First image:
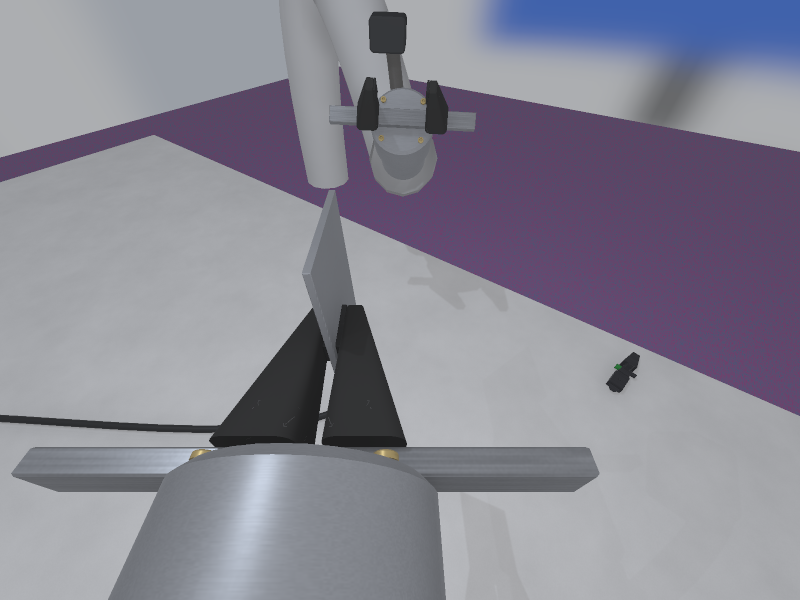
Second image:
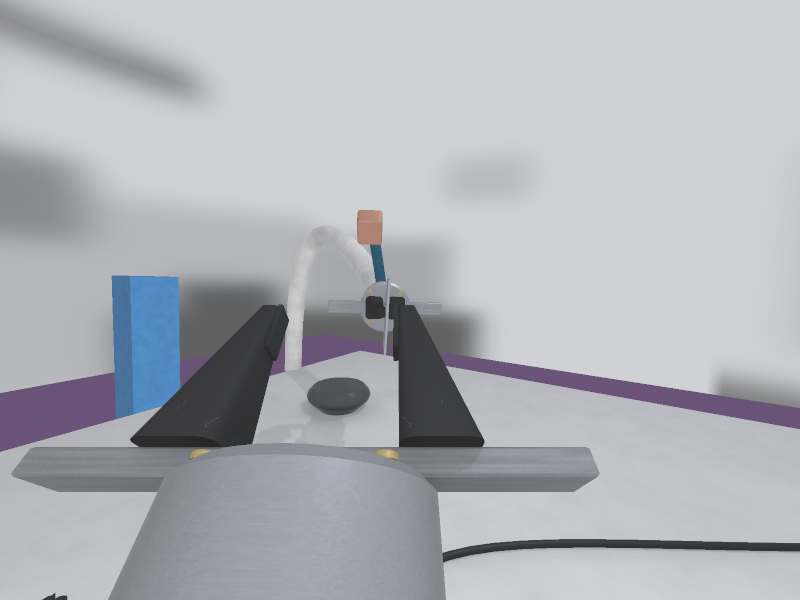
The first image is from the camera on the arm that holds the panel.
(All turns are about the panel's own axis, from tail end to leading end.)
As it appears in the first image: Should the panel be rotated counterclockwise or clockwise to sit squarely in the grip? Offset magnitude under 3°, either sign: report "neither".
neither
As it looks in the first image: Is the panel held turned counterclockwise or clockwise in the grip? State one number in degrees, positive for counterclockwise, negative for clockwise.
2.0
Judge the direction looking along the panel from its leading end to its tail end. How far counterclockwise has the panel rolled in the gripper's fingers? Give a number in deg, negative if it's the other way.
-2.0
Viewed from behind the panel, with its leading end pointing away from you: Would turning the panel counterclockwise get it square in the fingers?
No
